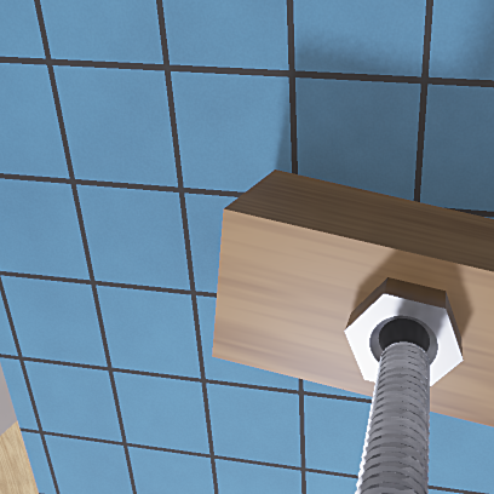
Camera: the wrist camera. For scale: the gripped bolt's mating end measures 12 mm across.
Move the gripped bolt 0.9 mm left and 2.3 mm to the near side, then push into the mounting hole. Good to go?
Yes. It's already straight, so go ahead.
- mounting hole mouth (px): (403, 345)
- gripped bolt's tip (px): (404, 362)
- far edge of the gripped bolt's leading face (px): (402, 382)
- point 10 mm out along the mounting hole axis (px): (399, 374)
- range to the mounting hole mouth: 11.4 cm
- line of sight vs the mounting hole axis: 37°
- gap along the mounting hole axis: 2.8 mm
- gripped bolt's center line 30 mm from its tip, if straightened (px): (390, 476)
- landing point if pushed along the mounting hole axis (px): (405, 354)
